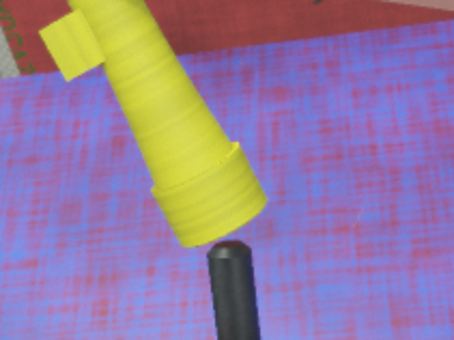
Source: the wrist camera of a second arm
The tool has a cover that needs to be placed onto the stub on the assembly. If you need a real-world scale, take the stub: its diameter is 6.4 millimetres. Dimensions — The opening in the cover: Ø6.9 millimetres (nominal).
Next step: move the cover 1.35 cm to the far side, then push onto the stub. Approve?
Not yet. Swing the cover's rear end 21 degrees right, pivoting on its leading end. Then make that move, and slide it straight on.
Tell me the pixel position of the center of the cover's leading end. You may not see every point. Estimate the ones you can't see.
(224, 223)
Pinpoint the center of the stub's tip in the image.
(228, 244)
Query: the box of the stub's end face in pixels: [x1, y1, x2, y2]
[213, 239, 242, 248]
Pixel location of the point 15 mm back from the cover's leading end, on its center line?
(168, 118)
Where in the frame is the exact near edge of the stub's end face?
(228, 248)
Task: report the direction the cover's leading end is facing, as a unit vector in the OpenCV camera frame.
[0.47, 0.82, 0.32]
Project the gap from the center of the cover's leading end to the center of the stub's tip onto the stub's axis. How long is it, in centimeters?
0.67 cm
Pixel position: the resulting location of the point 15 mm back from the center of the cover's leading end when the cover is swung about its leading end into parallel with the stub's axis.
(211, 105)
